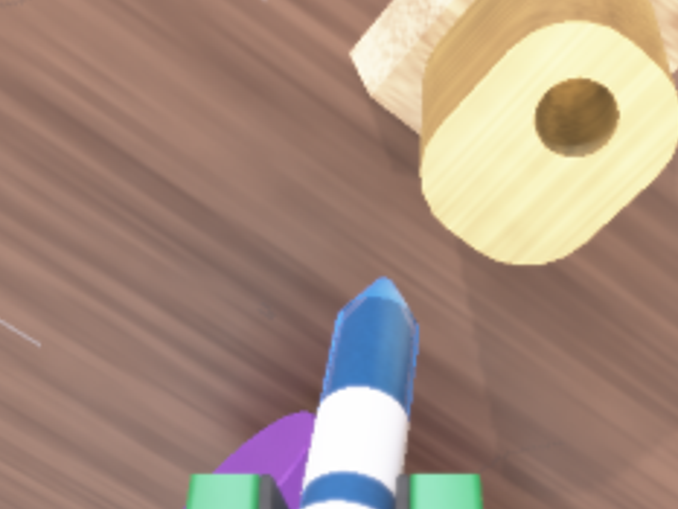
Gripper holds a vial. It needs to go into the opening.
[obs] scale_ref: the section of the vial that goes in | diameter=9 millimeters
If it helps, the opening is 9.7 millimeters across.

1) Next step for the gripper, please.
Swing the vial's back end 4° right, pivoting on its tip. Move the vial 22.4 mm right and 11.0 mm towards the camera. Then push it straight in.
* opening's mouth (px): (576, 118)
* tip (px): (384, 286)
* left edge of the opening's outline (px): (534, 120)
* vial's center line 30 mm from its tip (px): (354, 473)
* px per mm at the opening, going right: 8.8
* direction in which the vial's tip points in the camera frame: [0.04, -0.74, 0.67]
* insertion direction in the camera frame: [-0.03, -0.73, 0.68]
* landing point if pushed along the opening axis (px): (388, 212)
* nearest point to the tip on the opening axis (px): (587, 189)
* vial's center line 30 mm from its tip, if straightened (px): (375, 471)
